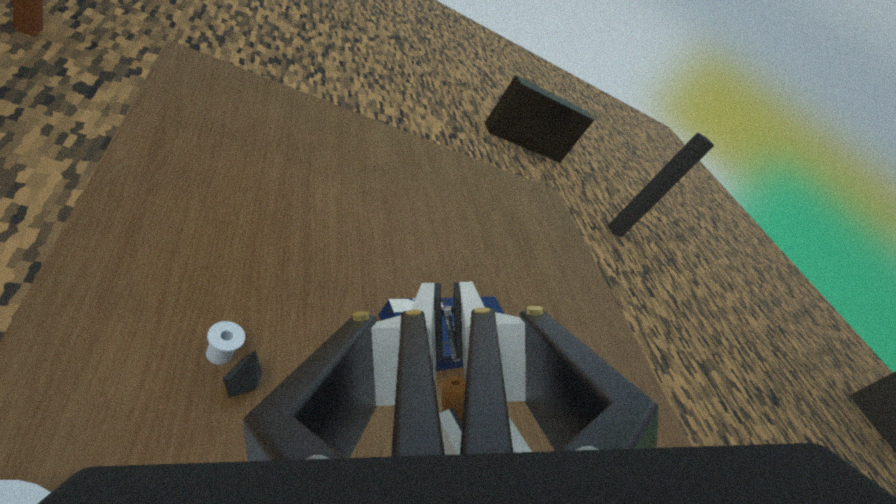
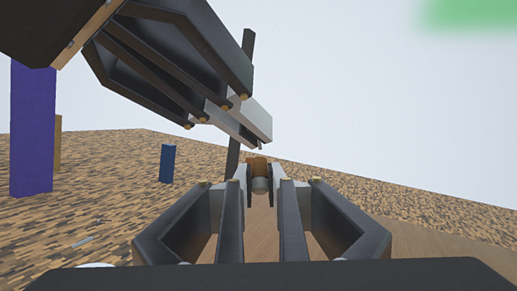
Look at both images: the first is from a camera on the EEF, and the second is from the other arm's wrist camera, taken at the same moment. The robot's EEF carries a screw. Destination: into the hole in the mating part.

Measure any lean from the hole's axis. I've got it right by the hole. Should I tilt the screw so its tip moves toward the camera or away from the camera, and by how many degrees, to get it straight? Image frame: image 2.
Tip away from the camera, 10°
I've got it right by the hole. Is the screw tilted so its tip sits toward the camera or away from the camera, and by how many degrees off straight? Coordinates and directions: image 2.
Tip toward the camera, 10°
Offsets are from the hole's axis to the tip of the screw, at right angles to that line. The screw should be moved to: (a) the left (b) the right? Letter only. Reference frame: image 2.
a
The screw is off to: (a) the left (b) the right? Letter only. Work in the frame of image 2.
b
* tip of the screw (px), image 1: (456, 359)
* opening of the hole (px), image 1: (455, 382)
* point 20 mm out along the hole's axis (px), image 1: (454, 335)
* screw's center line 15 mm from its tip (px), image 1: (449, 323)
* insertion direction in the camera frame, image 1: [0.03, 0.97, 0.25]
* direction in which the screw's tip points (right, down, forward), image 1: [0.18, 0.97, 0.15]
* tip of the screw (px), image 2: (260, 148)
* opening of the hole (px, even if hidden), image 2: (259, 160)
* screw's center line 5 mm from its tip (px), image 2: (259, 143)
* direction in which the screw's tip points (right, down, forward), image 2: [0.08, 0.77, -0.64]
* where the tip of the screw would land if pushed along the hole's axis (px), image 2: (260, 160)
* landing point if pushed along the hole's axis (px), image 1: (457, 381)
